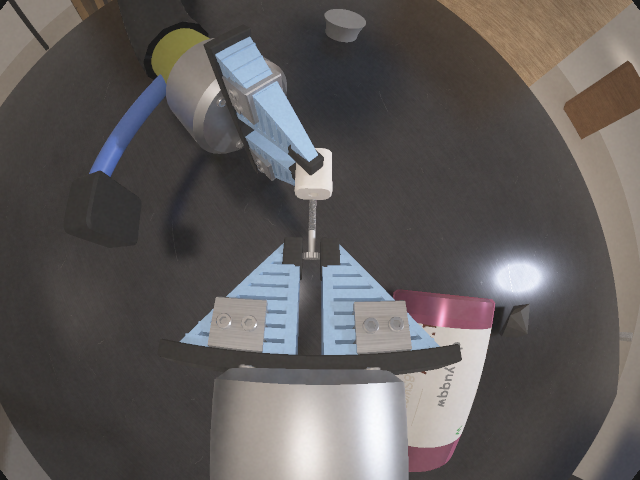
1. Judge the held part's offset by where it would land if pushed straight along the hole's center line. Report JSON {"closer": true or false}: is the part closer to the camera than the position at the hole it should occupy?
{"closer": false}
